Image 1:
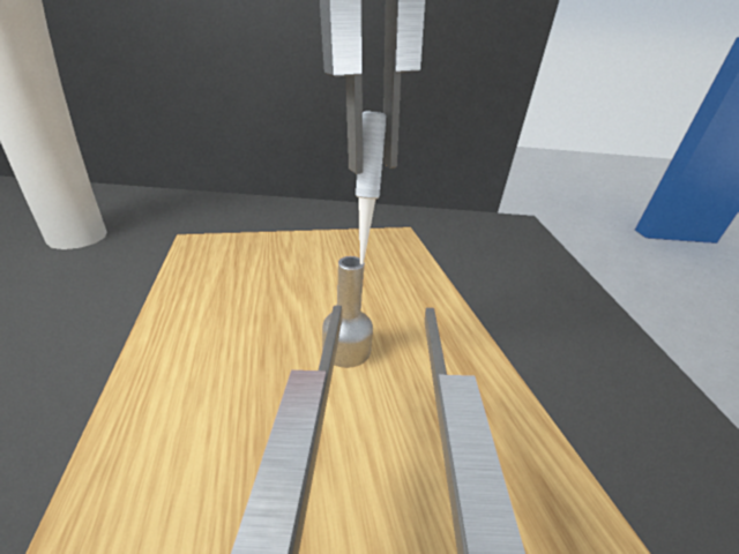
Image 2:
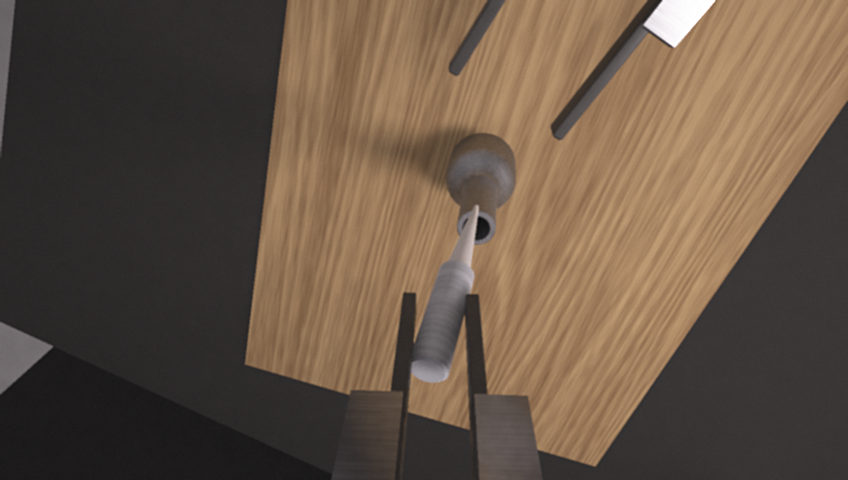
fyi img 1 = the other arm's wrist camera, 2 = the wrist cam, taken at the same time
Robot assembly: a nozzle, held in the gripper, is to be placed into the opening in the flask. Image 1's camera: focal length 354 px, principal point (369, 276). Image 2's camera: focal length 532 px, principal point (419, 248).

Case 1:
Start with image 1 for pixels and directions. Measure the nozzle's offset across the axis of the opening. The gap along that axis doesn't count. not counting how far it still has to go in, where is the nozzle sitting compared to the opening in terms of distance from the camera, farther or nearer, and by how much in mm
nearer, 13 mm
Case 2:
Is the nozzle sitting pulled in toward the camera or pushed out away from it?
Pulled in toward the camera, 13 mm.
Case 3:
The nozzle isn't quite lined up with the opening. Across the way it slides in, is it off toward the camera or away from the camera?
toward
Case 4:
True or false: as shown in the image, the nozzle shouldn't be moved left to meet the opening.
False
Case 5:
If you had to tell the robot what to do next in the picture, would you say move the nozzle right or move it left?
I'd say move it left.
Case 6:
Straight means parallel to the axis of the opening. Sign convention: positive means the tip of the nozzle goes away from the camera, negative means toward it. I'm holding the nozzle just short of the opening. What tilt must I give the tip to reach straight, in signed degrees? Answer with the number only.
14
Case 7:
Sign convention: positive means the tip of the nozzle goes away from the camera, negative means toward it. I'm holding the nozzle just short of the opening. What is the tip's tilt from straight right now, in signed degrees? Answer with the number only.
-14
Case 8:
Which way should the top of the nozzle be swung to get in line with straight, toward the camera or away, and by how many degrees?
Toward the camera, 14°
